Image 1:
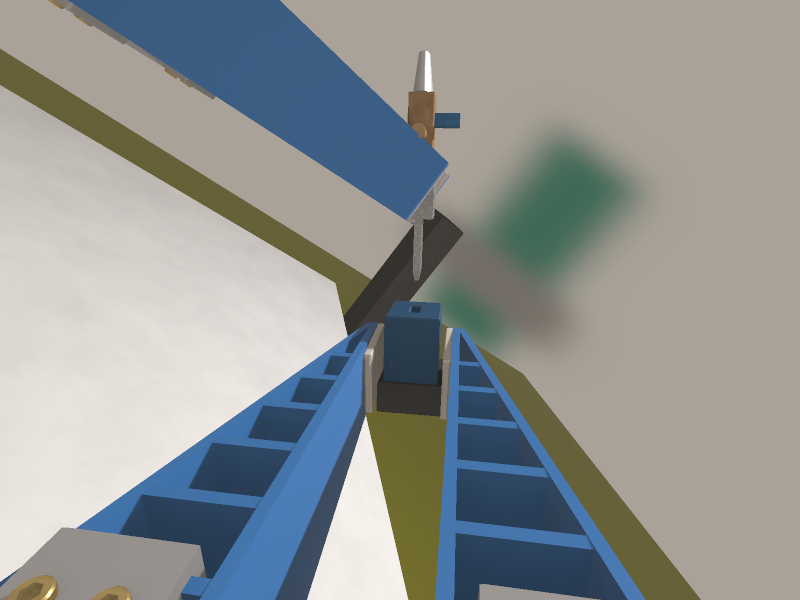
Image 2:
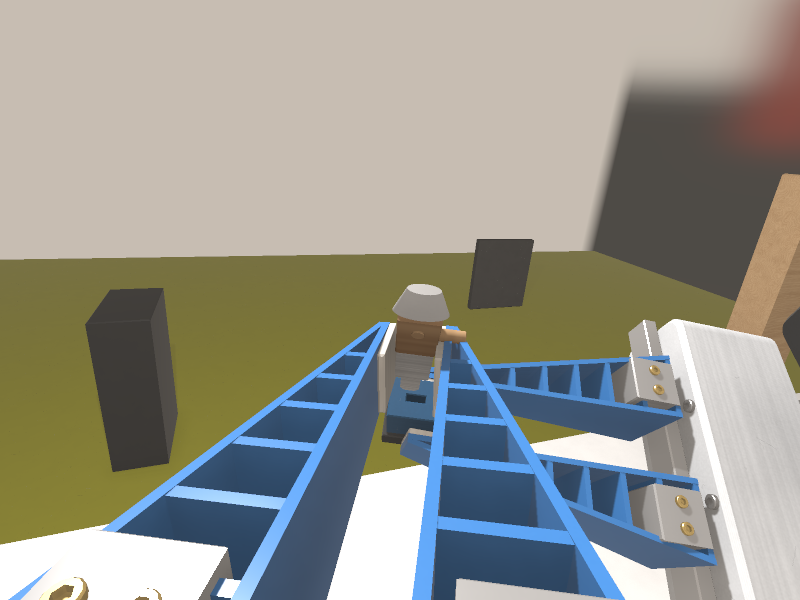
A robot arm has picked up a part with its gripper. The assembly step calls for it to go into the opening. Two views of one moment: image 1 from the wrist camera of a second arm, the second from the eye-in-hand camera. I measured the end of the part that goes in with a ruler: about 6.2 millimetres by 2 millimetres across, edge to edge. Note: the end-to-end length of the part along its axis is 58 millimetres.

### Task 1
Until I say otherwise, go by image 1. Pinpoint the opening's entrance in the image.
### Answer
(415, 309)
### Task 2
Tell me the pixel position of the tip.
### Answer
(416, 279)
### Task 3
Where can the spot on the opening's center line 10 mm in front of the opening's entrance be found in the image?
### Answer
(416, 274)
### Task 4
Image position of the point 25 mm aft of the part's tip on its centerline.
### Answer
(420, 188)
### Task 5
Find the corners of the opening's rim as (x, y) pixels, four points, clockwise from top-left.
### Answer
(411, 306), (420, 306), (418, 312), (409, 311)
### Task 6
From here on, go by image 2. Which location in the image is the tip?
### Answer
(409, 388)
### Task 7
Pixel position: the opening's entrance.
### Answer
(416, 398)
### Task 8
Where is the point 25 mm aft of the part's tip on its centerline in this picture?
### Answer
(414, 354)
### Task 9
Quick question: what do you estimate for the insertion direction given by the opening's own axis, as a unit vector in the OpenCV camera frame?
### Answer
[-0.03, 0.56, 0.83]
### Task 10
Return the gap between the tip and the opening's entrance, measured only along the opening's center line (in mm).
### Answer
8
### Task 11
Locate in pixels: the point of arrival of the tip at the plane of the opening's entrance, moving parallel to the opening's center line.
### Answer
(408, 397)
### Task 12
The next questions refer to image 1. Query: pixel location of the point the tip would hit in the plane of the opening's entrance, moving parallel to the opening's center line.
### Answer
(416, 306)
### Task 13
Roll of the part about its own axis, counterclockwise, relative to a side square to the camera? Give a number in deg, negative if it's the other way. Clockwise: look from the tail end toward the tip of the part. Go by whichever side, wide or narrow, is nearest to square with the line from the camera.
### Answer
-4
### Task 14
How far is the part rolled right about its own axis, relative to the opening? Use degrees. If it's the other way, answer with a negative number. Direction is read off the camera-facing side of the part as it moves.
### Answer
0
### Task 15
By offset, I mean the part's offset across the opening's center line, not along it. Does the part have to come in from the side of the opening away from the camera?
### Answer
Yes
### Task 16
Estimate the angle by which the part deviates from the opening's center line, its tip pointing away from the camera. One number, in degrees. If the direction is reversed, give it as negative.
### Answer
1
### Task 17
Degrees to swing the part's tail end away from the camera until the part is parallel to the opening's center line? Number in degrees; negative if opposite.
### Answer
1
